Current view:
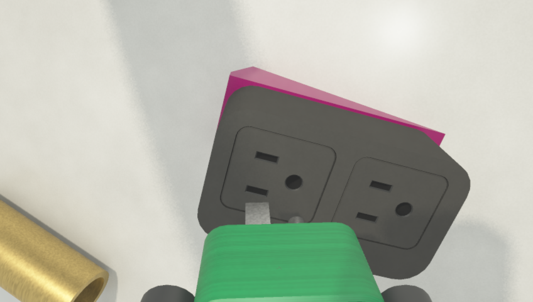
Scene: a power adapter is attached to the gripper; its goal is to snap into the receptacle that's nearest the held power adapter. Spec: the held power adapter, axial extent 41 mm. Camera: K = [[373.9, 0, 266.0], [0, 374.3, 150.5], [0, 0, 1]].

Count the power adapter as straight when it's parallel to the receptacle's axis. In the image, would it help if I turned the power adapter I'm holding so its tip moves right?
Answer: Yes
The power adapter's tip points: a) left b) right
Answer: a
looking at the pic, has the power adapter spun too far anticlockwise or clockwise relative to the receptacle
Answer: anticlockwise
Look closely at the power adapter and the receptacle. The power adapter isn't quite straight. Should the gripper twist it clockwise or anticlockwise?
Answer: clockwise
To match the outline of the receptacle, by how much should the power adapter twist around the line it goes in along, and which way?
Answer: Clockwise, 15°.
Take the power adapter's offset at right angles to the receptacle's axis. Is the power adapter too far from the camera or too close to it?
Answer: Too far from the camera, by 3.7 mm.
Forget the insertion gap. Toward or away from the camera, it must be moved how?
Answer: Toward the camera
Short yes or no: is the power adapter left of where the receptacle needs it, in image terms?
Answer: Yes
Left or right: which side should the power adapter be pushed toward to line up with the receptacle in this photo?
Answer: right
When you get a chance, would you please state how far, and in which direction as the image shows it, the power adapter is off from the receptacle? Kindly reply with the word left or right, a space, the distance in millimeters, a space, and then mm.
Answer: left 1.1 mm
